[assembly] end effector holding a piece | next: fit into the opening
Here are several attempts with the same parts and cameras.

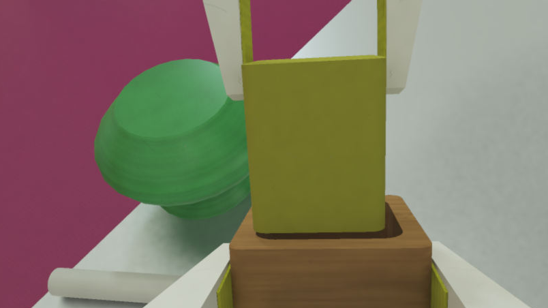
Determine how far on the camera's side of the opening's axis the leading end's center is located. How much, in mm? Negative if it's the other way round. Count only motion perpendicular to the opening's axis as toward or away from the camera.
+1.8
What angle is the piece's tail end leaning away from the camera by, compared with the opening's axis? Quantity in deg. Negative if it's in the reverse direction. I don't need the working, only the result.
-4.4
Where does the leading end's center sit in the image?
[318, 209]

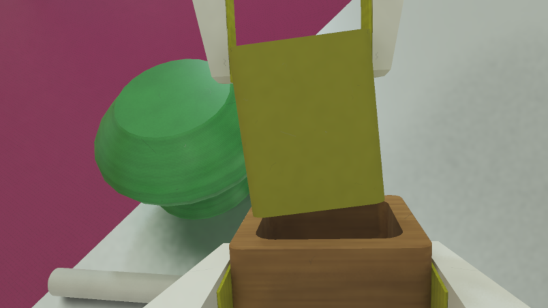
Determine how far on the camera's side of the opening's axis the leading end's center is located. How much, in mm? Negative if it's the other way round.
+2.0
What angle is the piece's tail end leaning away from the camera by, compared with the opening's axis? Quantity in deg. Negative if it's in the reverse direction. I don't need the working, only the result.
-0.5
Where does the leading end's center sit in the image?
[315, 194]
